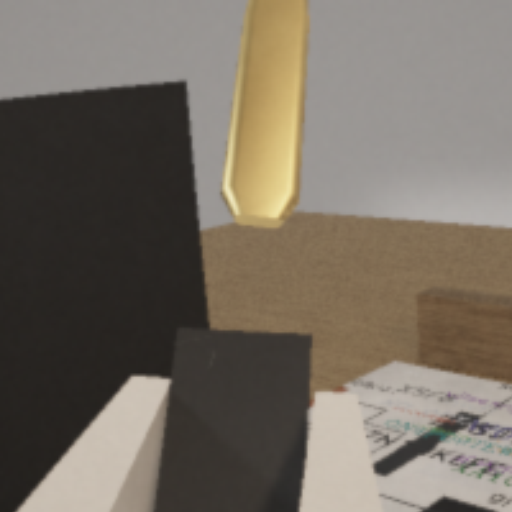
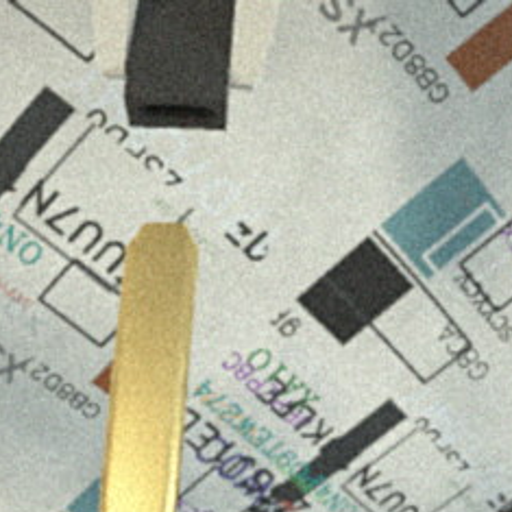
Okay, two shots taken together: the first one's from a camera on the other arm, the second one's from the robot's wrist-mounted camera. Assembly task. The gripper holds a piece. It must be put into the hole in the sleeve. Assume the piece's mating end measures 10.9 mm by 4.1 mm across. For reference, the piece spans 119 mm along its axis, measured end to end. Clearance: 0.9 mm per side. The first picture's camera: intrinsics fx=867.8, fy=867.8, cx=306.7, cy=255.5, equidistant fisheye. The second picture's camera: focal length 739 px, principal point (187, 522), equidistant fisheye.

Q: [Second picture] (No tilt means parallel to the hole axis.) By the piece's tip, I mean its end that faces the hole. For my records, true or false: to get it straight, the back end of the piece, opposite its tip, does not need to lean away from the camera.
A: False

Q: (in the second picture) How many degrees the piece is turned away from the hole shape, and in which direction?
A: 7° counterclockwise

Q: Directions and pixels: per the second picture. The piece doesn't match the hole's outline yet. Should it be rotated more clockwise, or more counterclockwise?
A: It should be rotated more clockwise.

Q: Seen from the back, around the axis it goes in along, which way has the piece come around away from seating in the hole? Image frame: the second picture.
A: Counterclockwise
